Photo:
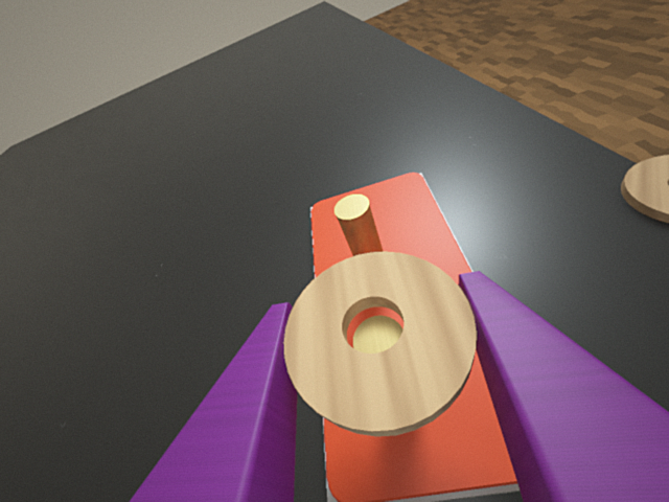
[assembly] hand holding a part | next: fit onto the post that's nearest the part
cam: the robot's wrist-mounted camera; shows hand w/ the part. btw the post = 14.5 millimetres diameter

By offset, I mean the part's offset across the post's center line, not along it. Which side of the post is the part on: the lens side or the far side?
the far side

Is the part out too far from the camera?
Yes

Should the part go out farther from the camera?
No

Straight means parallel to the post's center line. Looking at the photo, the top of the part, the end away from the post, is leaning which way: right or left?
right

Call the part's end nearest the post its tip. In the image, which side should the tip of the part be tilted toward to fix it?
Right
